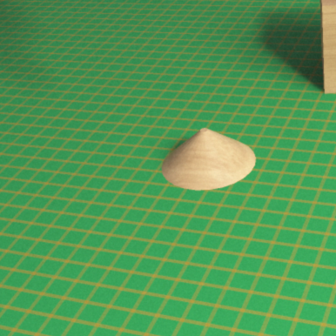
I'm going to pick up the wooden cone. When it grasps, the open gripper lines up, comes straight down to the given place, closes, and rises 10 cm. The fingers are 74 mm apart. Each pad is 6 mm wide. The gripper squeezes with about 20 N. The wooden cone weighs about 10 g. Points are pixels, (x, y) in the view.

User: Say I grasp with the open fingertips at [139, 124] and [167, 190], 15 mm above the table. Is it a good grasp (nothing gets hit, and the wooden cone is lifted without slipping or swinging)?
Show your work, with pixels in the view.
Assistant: Way in: clear.
Between the pads: nothing. They close 18 mm to the side of it.
Answer: No
